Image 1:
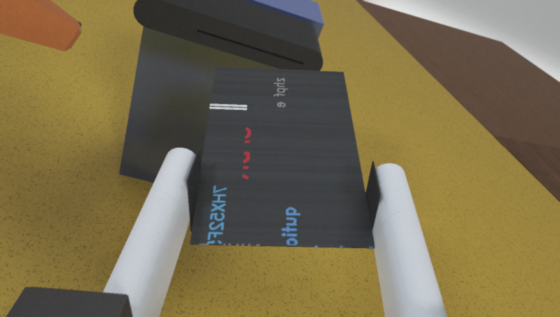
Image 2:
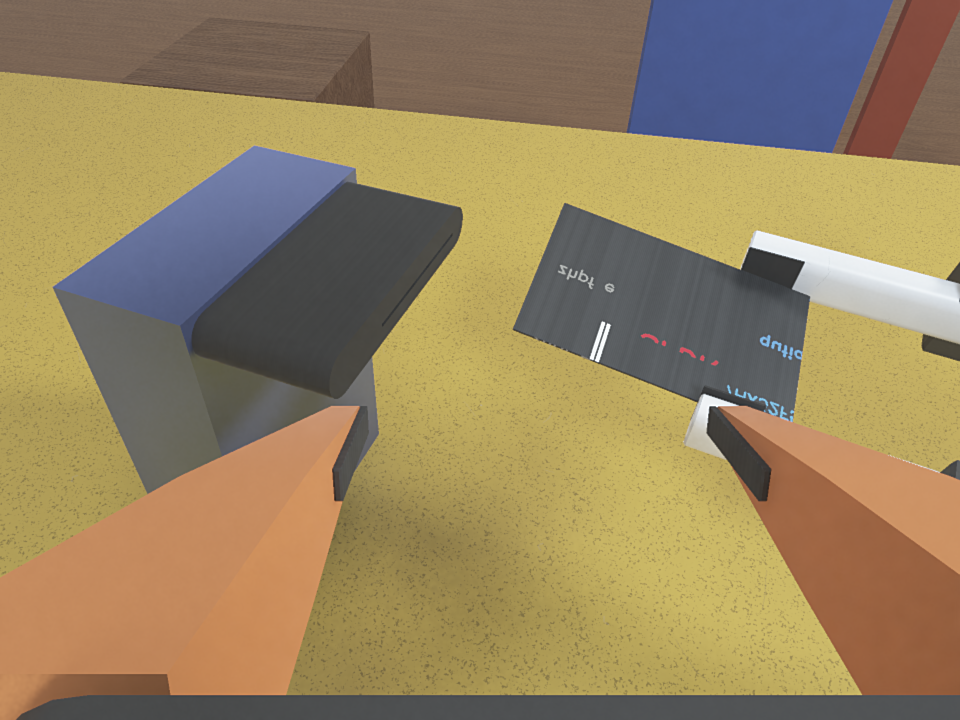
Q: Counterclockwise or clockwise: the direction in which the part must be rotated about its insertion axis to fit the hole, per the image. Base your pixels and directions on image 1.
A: clockwise

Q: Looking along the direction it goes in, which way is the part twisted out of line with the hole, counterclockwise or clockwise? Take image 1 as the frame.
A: It's twisted 15° counterclockwise out of line.

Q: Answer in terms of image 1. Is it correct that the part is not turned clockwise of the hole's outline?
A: Yes

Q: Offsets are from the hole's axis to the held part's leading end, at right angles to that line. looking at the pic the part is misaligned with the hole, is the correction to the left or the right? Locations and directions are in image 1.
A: to the left

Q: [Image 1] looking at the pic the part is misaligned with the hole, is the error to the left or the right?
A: to the right

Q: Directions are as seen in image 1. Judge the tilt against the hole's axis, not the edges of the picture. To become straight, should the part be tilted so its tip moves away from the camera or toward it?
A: It should be tilted so its tip moves away from the camera.

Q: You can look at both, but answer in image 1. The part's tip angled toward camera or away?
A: toward

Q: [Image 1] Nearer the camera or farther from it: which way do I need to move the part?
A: Farther from it.

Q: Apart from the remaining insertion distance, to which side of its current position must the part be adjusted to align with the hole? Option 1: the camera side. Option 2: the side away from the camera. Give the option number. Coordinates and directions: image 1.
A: 2
